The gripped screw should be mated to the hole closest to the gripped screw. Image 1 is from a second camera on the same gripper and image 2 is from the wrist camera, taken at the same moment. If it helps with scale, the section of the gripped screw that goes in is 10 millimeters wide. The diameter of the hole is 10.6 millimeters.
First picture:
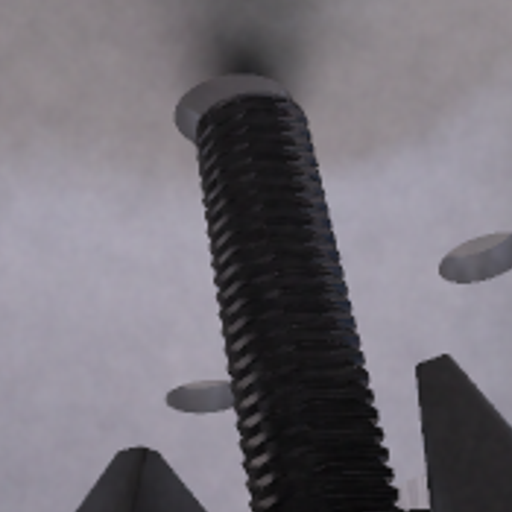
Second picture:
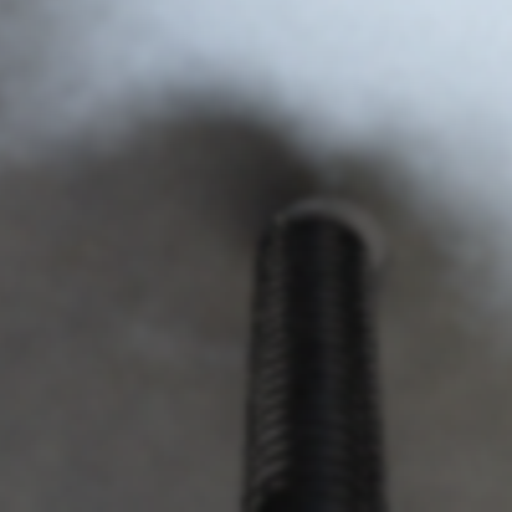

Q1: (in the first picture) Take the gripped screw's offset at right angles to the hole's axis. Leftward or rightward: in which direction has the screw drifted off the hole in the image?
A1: Rightward
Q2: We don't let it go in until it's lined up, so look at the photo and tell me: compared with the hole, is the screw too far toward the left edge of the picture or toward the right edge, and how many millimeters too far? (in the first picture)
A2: Toward the right edge, 1.2 mm
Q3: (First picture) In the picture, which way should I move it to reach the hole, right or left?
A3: left
